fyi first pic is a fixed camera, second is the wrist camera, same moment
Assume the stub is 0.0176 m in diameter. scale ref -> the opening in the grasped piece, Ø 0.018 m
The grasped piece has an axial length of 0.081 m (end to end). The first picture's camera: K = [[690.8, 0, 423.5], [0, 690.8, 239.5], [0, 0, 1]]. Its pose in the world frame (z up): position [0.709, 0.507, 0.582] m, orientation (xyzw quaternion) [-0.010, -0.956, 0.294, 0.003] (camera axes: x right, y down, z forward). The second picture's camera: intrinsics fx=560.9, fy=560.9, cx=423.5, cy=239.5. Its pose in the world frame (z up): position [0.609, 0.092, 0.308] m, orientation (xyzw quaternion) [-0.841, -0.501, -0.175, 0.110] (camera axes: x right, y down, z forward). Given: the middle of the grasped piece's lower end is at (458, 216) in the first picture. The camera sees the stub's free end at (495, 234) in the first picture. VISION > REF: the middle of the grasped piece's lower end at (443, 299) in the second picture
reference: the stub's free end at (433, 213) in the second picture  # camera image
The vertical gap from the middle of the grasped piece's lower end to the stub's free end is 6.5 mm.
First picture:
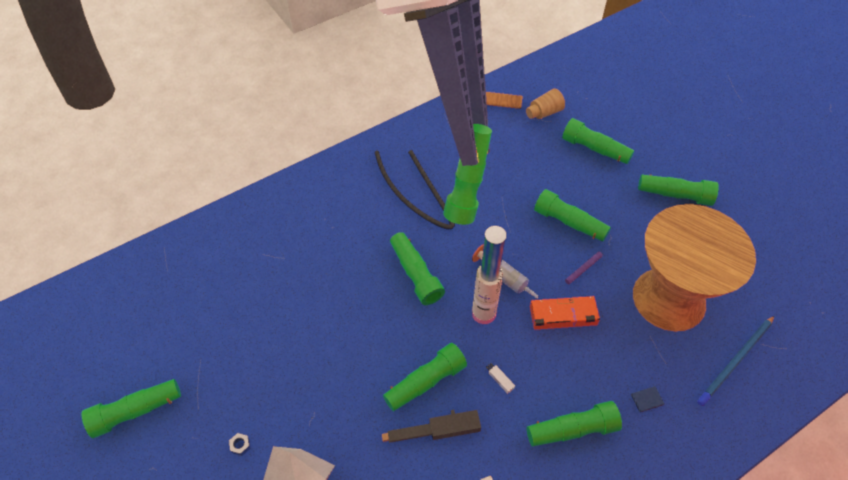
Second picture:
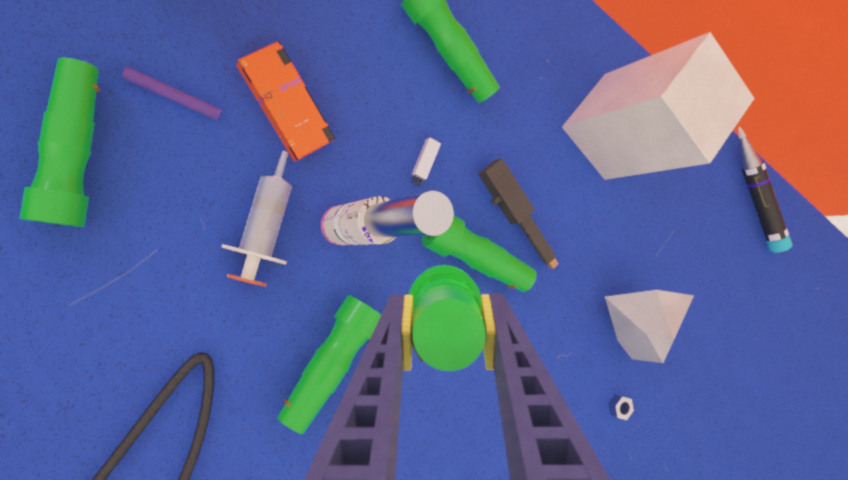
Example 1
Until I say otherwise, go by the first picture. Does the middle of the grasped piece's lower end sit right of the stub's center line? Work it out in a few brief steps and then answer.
Leading end at (458, 216), stub at (495, 234)
Gap along the axis ≈ 6.5 mm
Pushed straight on, it lands at (458, 220)
Its miss has a component of 38.4 px left
Scale that way ≈ 1.19 px/mm
Offset = 38.4 / 1.19 = 32.3 mm
=> no
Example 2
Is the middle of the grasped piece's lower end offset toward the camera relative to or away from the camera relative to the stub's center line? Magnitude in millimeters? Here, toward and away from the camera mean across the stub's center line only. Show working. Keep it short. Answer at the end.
The first picture: leading end at (458, 216), stub at (495, 234)
The second picture: leading end at (443, 299), stub at (433, 213)
Let g be the gap along the axis, d the offset away from the first picture's camera, and s the offset to the right in the first picture
s ≈ -32.2 mm
In the first picture it looks 10.8 mm out along the axis: 0.57 g + 0.82 d + 0.04 s = 10.8
In the second picture it looks -0.3 mm out along the axis: 0.42 g - 0.89 d - 0.19 s = -0.3
Solving: g = 6.5 mm, d = 10.3 mm
=> 10.3 mm away
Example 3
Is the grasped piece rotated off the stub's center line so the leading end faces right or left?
left
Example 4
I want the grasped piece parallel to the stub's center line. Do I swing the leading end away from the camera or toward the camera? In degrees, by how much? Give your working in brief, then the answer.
If it were straight, the grasped piece would be seen about 36° from end-on
It's seen about 60° from end-on
Its rear end leans 60 - 36 = 24° away from the camera, so its leading end points toward the camera
=> 24° away
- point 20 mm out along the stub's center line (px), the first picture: (497, 220)
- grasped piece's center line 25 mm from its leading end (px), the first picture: (465, 190)
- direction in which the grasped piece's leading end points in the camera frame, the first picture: [-0.18, 0.82, 0.54]
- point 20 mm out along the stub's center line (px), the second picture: (456, 210)
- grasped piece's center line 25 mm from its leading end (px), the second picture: (445, 307)
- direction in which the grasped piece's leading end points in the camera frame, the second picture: [0.02, 0.00, 1.00]
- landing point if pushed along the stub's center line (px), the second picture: (436, 298)
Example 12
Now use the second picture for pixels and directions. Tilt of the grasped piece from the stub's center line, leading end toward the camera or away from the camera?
away
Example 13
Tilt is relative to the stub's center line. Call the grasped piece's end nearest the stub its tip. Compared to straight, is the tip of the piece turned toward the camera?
No
